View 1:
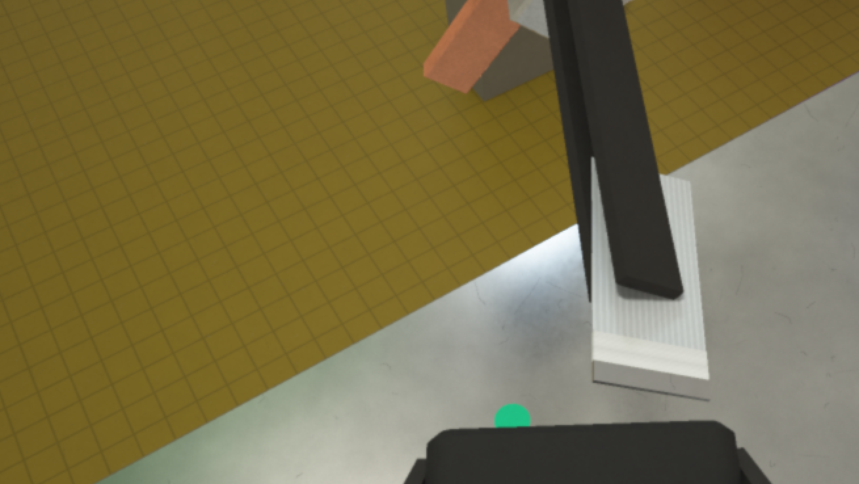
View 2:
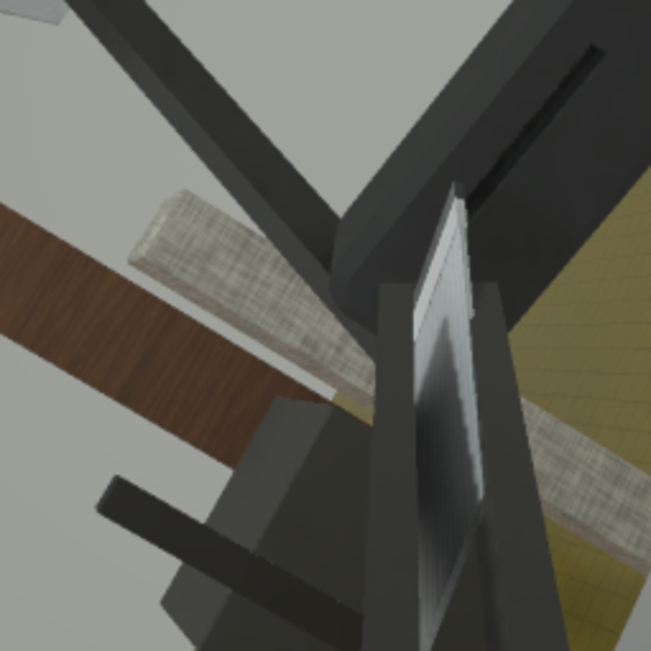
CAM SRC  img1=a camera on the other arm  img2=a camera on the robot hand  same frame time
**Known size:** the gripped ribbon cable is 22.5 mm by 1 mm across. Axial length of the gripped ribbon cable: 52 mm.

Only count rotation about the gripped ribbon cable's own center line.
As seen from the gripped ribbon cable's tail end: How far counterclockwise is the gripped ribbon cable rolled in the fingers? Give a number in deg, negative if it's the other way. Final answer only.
-18
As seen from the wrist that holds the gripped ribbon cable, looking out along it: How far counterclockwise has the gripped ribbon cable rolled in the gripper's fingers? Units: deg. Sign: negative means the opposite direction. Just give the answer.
-18
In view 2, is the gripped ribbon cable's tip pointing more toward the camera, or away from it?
away
